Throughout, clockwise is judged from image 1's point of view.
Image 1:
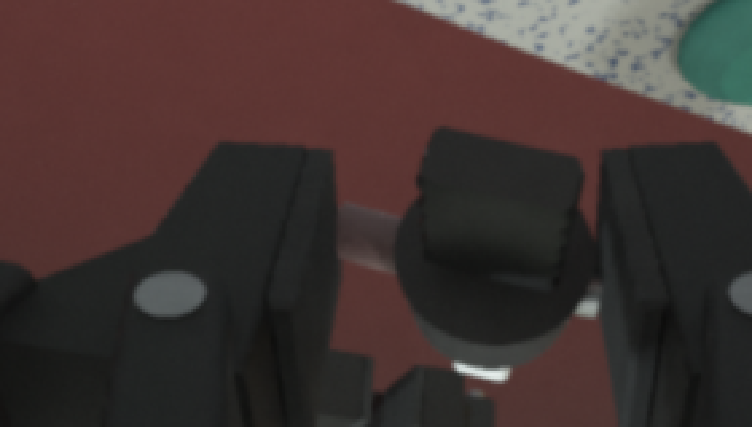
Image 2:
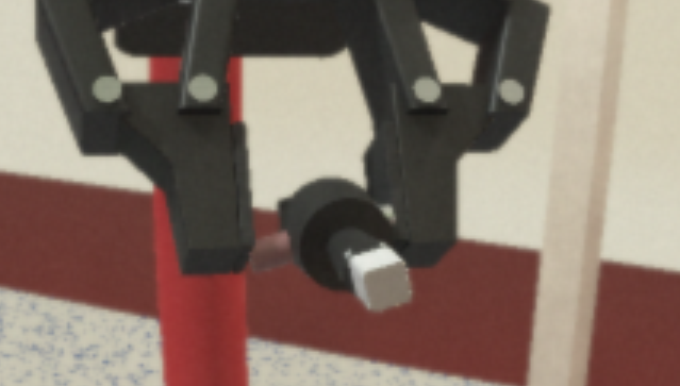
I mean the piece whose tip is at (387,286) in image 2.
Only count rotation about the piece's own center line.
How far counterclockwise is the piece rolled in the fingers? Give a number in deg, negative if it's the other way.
-15
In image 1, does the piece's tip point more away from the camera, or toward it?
Away
